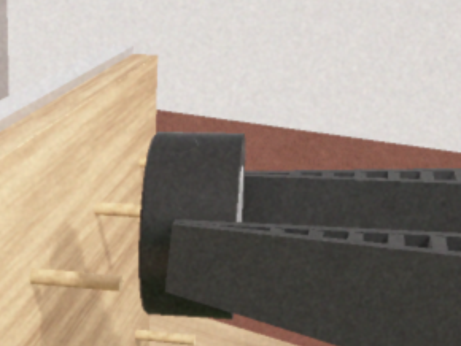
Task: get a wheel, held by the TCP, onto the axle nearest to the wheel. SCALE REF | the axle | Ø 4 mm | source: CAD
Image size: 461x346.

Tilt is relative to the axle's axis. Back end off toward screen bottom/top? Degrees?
Toward screen top, 2°
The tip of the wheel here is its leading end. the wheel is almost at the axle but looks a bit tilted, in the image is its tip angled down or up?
its tip is angled down.
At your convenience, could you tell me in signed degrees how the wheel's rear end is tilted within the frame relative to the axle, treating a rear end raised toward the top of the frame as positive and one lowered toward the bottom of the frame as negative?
+2°
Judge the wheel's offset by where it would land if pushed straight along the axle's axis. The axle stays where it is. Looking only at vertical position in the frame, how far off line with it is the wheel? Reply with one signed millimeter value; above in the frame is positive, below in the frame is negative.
+15.3 mm
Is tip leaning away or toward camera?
toward
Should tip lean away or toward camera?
away
